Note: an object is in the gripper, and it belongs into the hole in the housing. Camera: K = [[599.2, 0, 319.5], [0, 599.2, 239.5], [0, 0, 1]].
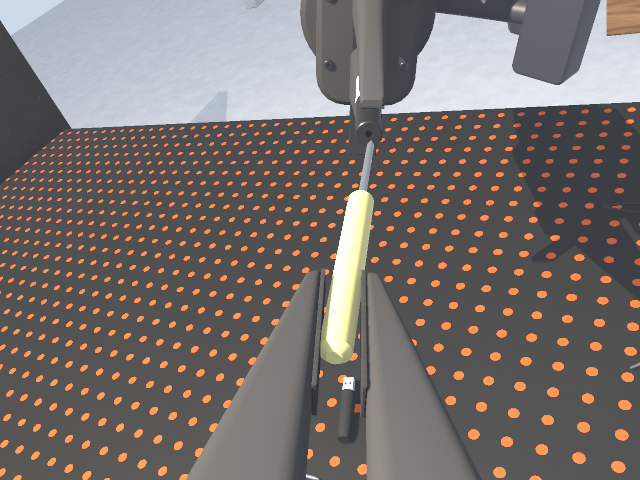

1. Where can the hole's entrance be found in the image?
(368, 134)

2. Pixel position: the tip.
(371, 140)

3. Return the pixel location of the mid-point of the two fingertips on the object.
(343, 283)

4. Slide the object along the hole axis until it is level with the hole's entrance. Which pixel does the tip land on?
(370, 128)

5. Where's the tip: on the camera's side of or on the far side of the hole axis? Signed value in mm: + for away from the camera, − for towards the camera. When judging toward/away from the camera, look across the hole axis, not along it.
-2.2
